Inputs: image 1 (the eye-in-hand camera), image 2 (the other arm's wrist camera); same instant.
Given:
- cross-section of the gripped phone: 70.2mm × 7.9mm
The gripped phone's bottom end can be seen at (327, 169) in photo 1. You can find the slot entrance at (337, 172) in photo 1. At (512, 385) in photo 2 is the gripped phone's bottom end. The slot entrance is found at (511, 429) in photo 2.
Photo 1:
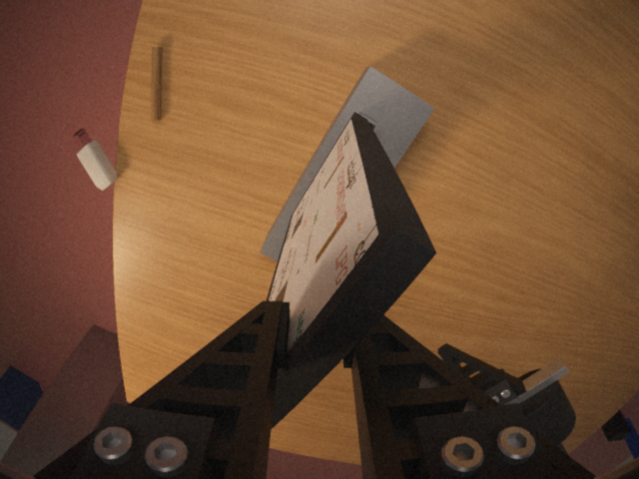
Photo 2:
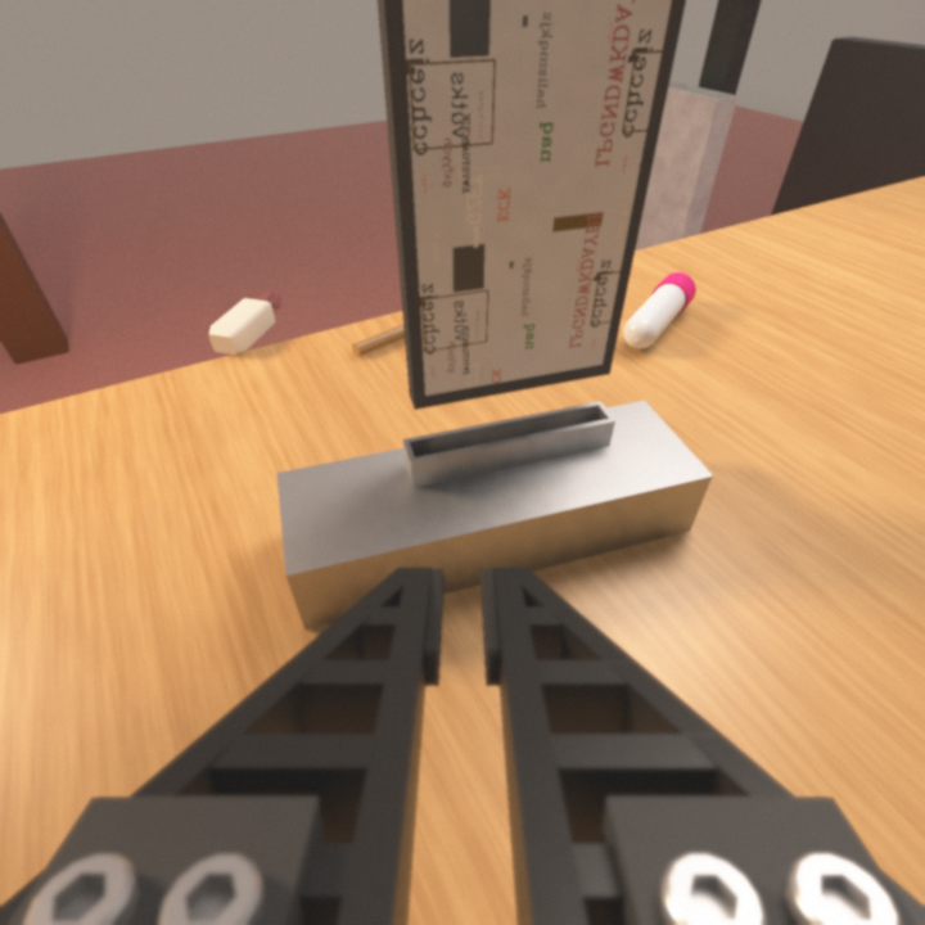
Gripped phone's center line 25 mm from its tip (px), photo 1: (325, 184)
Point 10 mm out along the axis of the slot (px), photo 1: (337, 178)
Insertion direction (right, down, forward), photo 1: [0.06, -0.46, 0.88]
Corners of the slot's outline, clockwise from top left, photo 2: (408, 441), (598, 404), (609, 418), (414, 457)
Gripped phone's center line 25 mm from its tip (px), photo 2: (516, 319)
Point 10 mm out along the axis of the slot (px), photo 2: (513, 406)
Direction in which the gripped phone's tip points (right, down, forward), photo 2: [0.00, 0.74, 0.68]
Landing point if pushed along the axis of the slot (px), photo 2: (509, 415)
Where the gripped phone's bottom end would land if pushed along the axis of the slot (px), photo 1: (328, 163)

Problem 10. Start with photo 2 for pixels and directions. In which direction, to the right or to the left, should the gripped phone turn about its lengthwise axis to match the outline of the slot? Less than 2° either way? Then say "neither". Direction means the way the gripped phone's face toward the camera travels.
neither

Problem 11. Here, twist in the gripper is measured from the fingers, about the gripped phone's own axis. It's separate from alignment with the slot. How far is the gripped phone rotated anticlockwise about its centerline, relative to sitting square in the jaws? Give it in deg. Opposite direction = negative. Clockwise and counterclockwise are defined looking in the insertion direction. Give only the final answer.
-30

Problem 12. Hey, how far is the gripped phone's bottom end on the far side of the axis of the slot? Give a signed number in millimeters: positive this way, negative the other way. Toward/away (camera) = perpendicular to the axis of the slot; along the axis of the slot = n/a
8.0

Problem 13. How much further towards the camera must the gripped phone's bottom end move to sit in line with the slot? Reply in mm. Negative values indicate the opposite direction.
8.0
